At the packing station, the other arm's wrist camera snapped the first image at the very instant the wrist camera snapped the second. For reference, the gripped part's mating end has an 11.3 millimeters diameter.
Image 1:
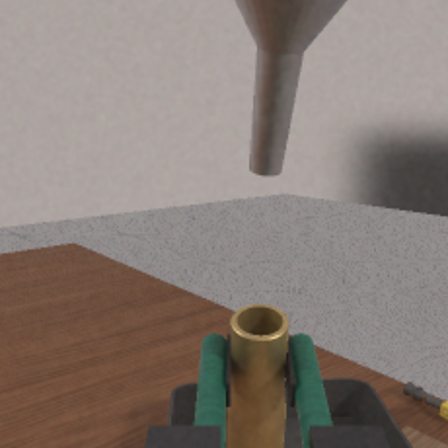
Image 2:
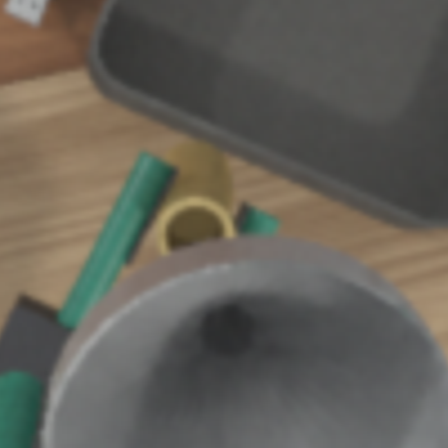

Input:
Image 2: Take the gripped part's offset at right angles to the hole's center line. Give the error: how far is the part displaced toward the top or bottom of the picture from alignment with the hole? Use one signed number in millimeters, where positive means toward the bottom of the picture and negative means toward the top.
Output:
-5.9 mm
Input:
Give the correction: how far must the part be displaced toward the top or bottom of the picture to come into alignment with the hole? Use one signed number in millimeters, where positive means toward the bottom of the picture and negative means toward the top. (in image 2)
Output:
+5.9 mm
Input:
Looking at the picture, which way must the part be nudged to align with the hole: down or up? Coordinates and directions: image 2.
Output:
Down
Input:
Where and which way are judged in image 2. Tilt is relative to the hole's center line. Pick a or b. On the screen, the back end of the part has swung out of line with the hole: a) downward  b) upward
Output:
a
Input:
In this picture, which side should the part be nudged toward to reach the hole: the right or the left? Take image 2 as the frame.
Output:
It should be nudged toward the left.
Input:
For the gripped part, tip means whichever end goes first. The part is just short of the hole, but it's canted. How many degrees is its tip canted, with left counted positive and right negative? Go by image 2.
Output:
+3°
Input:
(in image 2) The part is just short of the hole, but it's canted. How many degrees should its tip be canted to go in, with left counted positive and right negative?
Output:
-3°
